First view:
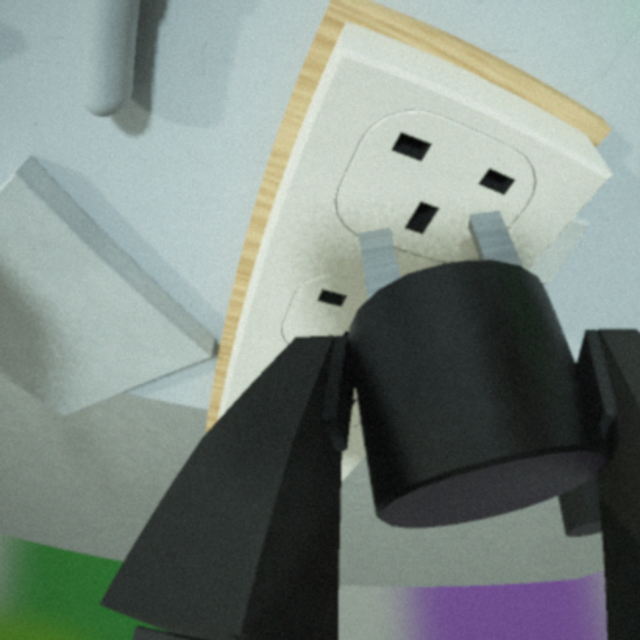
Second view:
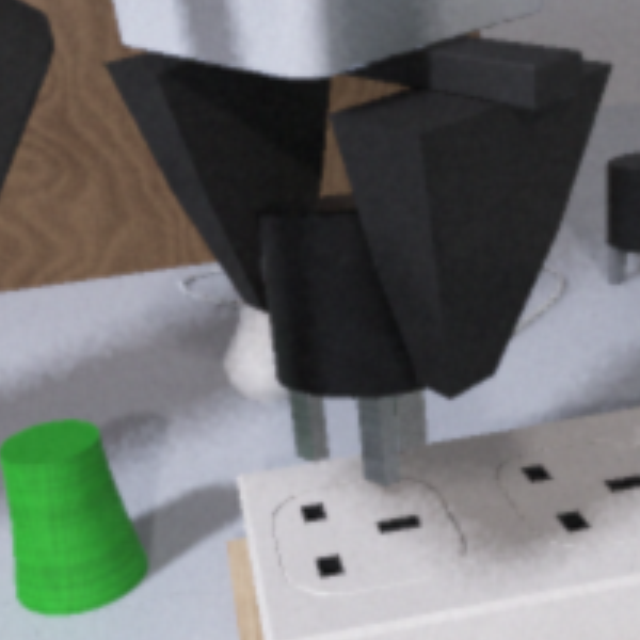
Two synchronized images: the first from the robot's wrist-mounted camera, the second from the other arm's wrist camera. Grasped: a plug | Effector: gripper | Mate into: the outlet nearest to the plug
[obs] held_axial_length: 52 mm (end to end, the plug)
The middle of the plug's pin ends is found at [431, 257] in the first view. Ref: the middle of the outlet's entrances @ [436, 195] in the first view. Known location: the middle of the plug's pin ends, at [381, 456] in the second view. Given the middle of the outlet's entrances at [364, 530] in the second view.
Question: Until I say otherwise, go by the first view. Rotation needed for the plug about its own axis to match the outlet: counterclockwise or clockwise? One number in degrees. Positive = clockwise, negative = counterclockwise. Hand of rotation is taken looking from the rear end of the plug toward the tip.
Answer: 30

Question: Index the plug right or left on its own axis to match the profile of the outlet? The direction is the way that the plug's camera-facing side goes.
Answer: right

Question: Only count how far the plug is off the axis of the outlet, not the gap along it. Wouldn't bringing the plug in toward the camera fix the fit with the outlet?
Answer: Yes

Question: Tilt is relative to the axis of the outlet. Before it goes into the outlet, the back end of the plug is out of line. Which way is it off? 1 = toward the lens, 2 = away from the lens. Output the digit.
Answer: 2

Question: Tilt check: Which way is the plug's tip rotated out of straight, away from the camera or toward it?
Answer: The tip is rotated 6° toward the camera.

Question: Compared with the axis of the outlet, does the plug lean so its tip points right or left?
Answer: left

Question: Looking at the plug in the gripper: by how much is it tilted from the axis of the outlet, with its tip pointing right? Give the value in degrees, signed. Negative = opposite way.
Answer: -6
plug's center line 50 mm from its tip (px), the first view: [491, 483]
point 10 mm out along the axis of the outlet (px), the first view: [440, 221]
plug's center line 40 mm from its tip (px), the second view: [364, 264]
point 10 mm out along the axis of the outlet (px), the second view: [360, 489]
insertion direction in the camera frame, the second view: [0.09, 0.90, 0.42]
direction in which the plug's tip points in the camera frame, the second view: [0.09, 0.95, 0.29]
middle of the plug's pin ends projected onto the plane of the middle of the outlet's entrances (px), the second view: [387, 526]
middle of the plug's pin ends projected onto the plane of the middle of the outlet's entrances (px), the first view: [425, 210]

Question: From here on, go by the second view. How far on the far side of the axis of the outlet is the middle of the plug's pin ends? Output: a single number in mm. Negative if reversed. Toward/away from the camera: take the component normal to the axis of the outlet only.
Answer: 0.6

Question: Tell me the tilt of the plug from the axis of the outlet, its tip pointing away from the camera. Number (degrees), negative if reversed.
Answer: -8
